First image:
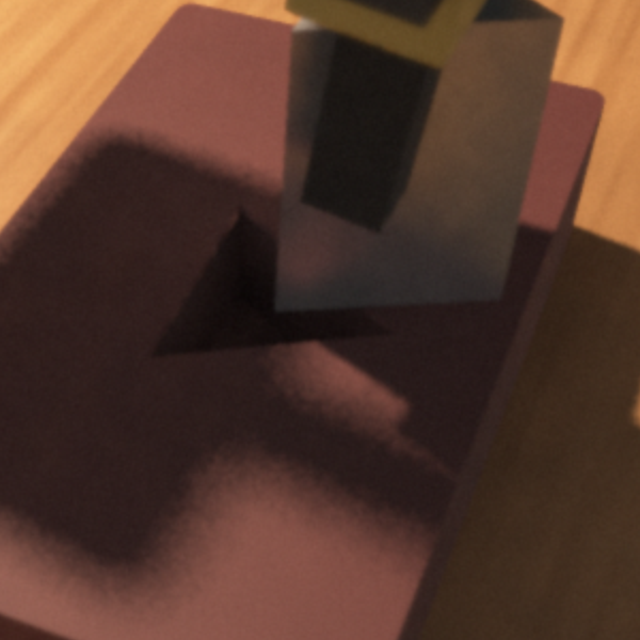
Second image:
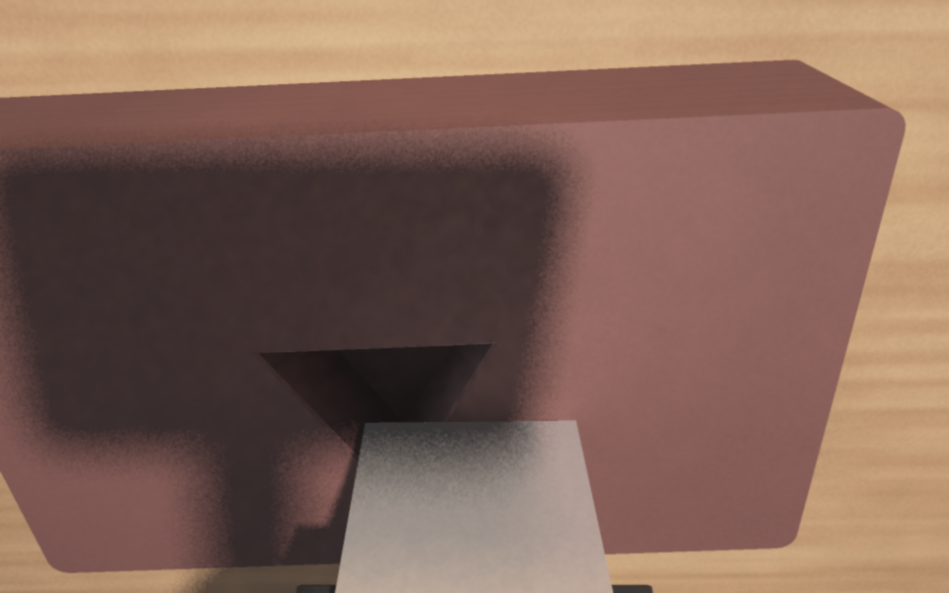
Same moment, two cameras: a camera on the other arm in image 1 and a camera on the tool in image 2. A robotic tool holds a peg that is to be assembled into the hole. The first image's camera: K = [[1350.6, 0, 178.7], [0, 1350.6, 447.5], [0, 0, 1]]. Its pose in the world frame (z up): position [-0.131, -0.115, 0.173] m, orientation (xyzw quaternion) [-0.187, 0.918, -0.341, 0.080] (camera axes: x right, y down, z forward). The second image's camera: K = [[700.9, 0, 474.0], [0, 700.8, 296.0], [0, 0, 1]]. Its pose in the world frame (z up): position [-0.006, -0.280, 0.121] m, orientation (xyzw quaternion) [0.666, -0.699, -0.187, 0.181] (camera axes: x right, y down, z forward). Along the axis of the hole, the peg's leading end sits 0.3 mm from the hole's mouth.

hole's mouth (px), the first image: x=261, y=295
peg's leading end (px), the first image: x=377, y=262
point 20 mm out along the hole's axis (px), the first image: x=264, y=192
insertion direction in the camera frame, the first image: [0.02, 0.66, 0.75]
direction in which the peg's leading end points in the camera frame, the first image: [0.01, 0.66, 0.75]
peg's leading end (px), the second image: x=471, y=466
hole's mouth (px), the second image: x=382, y=403
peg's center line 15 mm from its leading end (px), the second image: x=472, y=536
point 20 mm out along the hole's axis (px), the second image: x=366, y=494
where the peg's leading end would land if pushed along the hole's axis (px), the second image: x=471, y=465
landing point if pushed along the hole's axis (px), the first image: x=377, y=263

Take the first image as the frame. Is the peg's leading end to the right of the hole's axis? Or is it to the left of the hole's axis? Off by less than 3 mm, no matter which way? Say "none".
right

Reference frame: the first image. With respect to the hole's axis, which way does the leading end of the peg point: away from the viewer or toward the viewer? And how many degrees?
0.6° toward

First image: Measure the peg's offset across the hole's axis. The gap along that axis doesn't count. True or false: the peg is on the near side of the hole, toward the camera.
False

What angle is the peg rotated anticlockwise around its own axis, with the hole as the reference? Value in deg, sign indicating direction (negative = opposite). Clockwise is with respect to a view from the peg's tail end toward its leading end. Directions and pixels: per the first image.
-2.6

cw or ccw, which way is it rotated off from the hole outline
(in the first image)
cw
